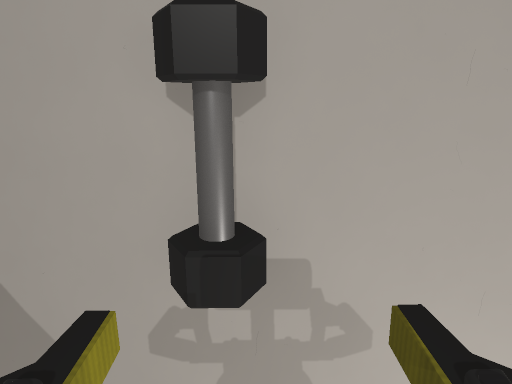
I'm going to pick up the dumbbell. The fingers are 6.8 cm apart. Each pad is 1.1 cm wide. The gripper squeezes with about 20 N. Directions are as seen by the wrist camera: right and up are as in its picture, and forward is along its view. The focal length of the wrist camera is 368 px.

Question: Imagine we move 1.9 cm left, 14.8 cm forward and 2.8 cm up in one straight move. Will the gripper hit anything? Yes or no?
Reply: No

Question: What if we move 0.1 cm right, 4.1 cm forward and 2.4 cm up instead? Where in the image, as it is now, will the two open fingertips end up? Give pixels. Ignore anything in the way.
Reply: (164, 219) and (352, 216)
